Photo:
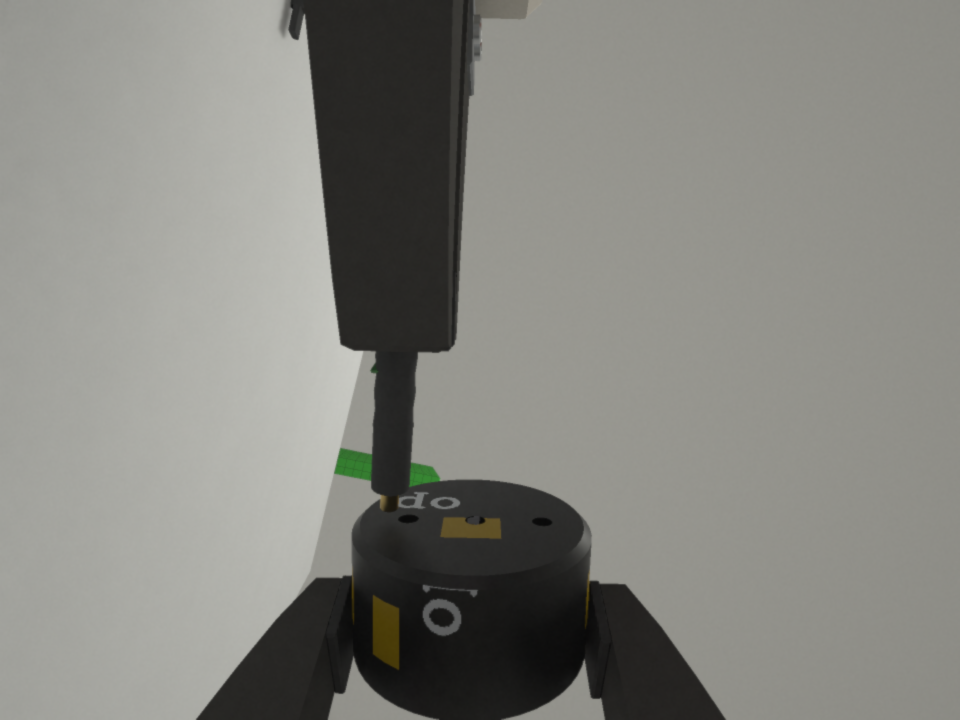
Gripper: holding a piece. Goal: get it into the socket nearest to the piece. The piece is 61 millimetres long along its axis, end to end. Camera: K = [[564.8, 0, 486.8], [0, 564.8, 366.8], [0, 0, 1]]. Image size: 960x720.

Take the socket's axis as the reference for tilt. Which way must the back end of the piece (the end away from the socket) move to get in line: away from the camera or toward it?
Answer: Away from the camera
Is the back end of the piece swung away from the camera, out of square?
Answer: No
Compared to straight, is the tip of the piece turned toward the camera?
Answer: No
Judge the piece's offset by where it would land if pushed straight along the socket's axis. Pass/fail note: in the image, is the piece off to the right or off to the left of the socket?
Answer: Off to the left
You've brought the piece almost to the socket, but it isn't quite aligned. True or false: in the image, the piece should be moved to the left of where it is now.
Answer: False
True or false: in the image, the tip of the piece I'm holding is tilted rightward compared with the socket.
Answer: False
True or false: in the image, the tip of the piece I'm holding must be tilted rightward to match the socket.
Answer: True
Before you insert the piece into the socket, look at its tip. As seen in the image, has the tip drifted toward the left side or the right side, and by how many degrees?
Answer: The left side, 3 degrees
